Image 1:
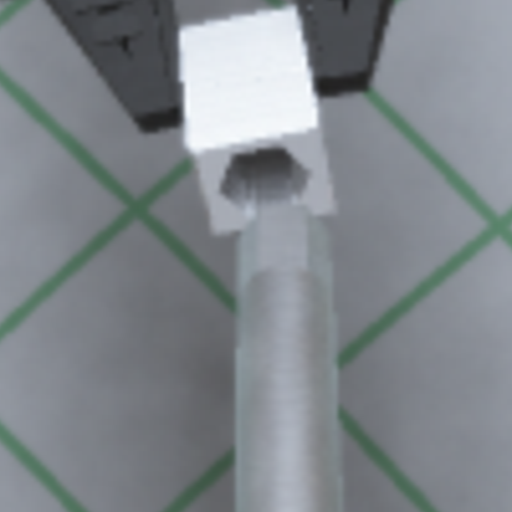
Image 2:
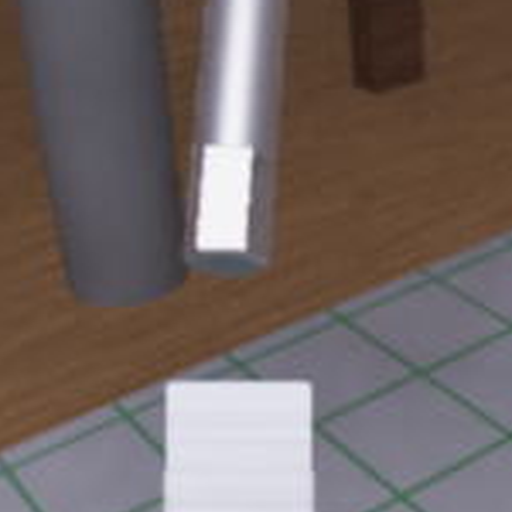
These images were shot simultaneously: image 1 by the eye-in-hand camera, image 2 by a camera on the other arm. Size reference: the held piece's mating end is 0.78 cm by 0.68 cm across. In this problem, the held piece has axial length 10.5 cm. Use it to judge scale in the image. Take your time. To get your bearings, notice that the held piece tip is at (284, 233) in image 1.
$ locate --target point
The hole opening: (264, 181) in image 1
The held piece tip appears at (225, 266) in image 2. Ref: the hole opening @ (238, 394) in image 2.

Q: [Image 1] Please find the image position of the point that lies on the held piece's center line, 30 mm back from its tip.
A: (288, 467)
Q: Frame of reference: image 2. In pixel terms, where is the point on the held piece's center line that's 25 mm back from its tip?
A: (244, 24)
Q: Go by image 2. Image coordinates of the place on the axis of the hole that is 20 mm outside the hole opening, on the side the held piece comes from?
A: (238, 183)
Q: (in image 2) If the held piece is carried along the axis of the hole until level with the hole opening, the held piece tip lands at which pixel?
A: (224, 390)
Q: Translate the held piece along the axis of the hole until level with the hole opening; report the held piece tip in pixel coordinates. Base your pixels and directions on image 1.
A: (274, 164)
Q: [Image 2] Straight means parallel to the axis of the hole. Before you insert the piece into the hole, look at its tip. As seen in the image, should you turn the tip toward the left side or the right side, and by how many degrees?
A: The right side, 4 degrees
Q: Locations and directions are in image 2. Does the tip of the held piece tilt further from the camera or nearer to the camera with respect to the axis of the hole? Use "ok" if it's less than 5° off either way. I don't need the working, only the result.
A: ok
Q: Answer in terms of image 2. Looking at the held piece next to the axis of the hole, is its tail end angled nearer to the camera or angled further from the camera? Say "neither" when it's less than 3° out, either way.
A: neither
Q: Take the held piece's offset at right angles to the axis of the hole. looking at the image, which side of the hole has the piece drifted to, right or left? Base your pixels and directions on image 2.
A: left
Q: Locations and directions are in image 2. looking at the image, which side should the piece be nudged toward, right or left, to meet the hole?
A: right
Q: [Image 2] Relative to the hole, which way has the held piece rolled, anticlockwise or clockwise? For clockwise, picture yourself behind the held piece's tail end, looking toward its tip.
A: clockwise
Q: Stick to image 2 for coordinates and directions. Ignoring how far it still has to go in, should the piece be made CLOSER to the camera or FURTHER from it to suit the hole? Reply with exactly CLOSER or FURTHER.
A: FURTHER
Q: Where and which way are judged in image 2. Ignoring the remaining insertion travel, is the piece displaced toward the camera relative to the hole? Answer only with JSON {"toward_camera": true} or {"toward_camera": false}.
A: {"toward_camera": true}
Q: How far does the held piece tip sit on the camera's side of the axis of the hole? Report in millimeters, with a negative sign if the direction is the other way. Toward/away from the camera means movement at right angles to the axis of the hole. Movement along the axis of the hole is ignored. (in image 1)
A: 1.8
